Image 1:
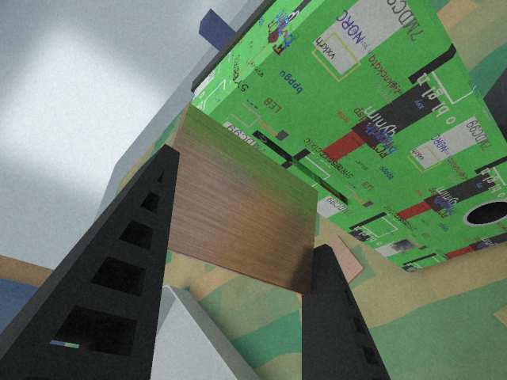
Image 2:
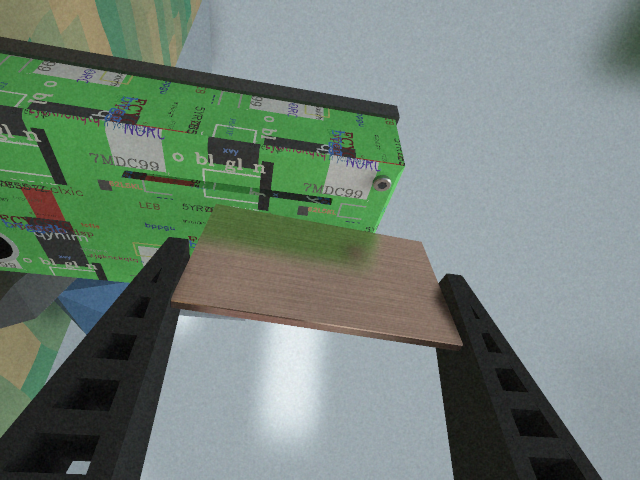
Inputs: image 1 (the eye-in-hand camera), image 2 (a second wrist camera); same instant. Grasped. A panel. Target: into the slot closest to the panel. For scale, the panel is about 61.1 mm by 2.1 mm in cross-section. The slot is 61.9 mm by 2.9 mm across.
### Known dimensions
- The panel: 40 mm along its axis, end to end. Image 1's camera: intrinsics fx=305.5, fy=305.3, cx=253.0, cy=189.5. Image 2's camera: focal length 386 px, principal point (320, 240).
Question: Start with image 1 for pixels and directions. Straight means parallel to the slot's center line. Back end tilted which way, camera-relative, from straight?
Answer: Away from the camera.
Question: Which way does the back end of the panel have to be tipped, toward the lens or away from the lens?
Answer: Toward the lens
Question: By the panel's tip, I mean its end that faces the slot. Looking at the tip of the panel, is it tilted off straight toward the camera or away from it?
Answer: Toward
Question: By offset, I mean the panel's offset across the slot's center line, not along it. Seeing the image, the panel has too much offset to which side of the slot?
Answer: The left
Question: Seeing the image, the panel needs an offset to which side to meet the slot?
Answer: The right
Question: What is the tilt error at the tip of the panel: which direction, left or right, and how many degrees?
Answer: Right, 11°
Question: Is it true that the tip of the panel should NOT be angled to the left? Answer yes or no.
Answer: no
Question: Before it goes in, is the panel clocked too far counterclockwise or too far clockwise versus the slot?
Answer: clockwise
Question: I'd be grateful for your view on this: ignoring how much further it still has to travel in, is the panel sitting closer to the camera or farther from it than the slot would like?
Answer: closer
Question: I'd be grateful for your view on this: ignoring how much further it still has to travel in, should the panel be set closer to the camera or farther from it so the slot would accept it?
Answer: farther
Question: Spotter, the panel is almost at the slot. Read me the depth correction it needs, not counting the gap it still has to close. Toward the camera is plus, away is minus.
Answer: -22 mm
